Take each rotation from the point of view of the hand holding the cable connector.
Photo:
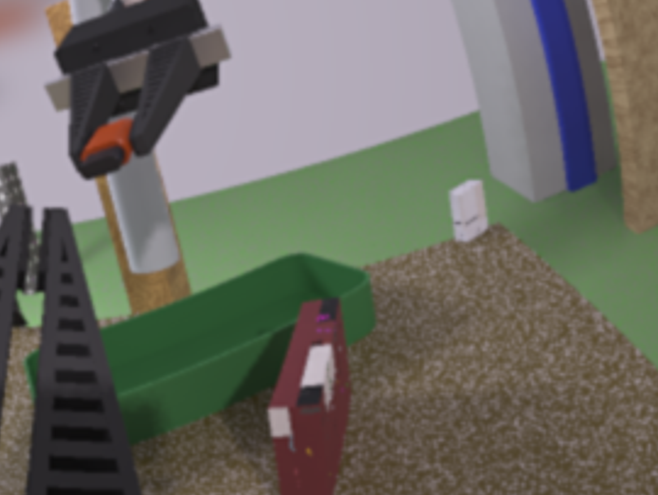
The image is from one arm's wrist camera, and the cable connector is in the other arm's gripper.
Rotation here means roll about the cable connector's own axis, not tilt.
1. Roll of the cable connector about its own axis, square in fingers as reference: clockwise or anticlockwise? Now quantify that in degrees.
5° clockwise
